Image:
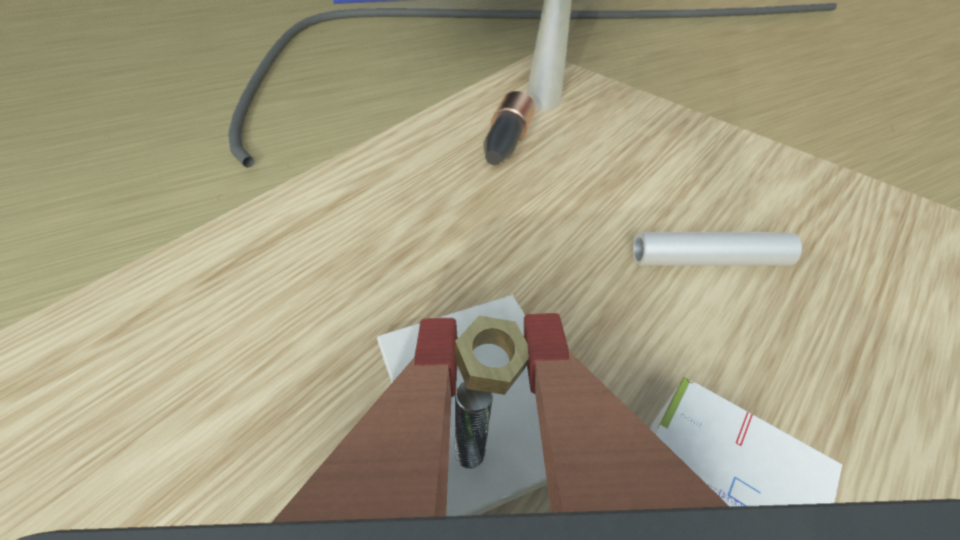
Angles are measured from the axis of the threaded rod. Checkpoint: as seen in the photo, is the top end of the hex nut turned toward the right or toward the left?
right

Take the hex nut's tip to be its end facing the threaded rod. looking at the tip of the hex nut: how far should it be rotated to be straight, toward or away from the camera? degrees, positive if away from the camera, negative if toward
-7°

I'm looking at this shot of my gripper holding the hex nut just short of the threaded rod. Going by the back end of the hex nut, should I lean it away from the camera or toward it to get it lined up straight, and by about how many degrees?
Away from the camera, 7°

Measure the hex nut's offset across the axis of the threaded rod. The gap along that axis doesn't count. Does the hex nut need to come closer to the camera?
Yes.

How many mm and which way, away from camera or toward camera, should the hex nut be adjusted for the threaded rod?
3 mm toward the camera.

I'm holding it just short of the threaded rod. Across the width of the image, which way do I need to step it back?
To the left.

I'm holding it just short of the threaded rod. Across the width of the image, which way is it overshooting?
To the right.

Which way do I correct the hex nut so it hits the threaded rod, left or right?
left
